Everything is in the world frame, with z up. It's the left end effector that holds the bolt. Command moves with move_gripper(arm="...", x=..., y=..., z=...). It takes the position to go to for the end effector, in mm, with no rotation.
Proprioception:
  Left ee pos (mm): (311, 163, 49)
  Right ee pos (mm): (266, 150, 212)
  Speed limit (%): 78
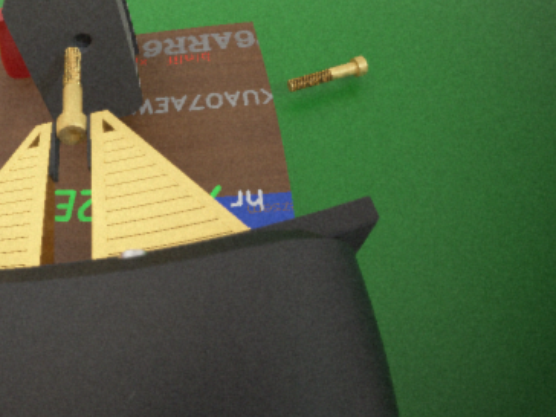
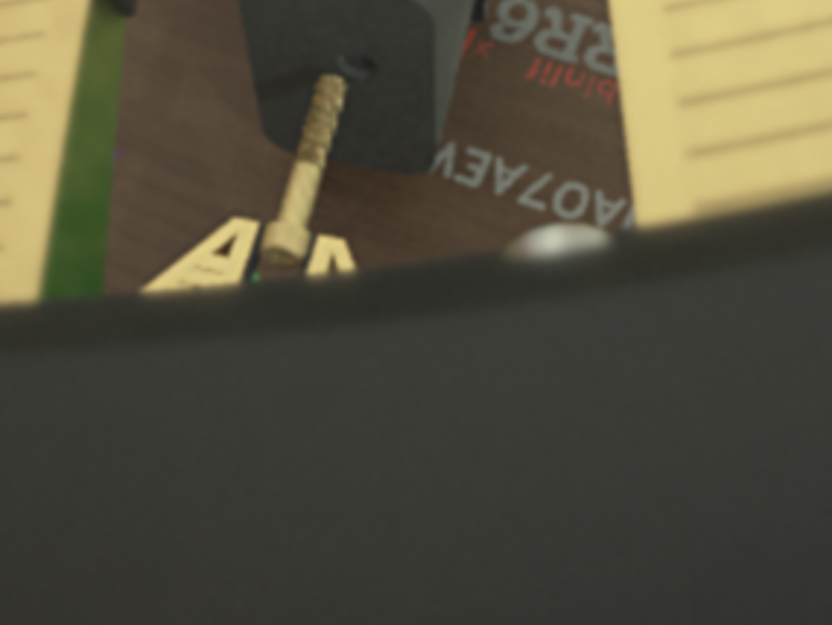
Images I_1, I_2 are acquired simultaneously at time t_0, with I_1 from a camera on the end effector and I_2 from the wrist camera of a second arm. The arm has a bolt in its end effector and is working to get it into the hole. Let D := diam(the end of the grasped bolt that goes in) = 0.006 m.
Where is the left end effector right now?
(311, 163, 49)
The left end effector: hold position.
move_gripper(arm="left", x=311, y=163, z=49)
